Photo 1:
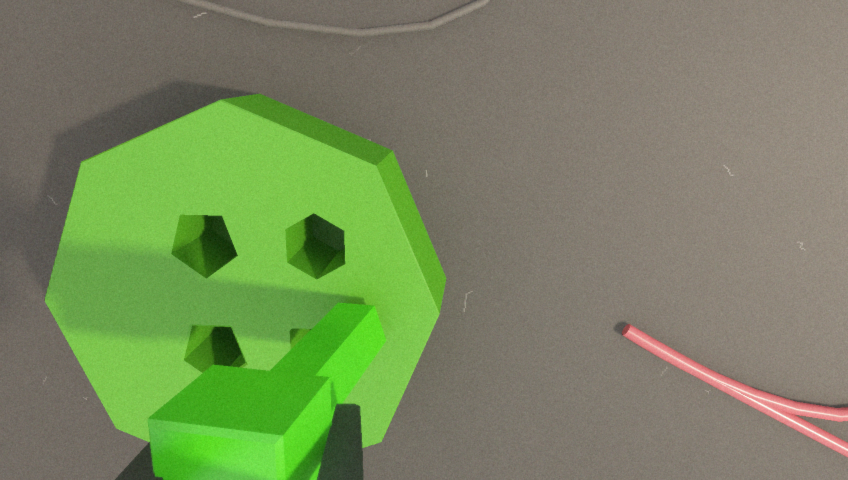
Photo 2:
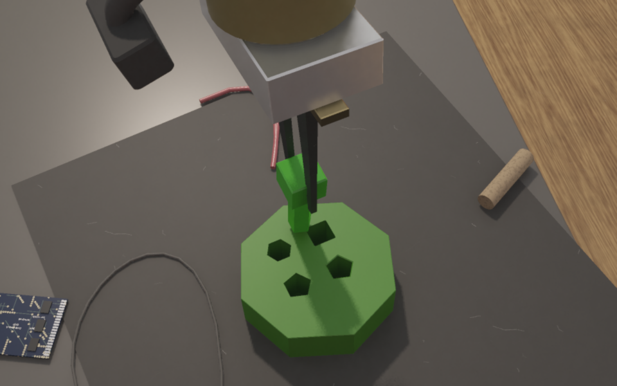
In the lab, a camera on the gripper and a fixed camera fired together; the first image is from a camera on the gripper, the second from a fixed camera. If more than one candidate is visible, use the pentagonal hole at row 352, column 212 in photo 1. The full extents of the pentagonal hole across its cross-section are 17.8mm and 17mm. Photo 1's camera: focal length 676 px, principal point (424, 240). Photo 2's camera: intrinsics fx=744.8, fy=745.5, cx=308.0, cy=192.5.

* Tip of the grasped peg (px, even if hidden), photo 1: (357, 327)
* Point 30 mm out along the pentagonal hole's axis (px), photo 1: (162, 406)
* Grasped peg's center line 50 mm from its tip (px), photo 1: (276, 423)
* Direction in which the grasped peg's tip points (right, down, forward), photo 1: [0.22, -0.25, 0.94]
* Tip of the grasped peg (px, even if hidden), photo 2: (299, 223)
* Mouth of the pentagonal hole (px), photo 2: (339, 267)
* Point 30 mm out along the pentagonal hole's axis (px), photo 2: (340, 243)
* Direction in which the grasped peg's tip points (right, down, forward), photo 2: [-0.03, 0.48, 0.88]
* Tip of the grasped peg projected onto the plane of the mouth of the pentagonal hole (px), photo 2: (299, 226)
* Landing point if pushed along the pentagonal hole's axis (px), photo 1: (360, 323)
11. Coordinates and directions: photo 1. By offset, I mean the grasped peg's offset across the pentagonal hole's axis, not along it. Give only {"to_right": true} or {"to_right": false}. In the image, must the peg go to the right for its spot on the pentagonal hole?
{"to_right": false}
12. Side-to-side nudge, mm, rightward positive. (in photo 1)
-41.4 mm
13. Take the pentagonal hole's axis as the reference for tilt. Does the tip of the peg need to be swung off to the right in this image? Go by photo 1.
No.
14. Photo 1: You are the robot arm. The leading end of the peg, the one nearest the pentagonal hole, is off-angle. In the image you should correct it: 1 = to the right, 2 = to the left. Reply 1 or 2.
2
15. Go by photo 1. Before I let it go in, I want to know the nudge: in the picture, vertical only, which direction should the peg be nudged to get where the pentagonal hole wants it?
Down
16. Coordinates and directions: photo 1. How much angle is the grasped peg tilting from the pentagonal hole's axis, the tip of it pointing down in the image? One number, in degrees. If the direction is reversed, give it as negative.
0
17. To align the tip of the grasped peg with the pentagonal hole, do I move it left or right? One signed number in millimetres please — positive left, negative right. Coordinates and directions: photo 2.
-26.6
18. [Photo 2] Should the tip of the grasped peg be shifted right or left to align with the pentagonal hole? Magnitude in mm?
Right, 26.6 mm
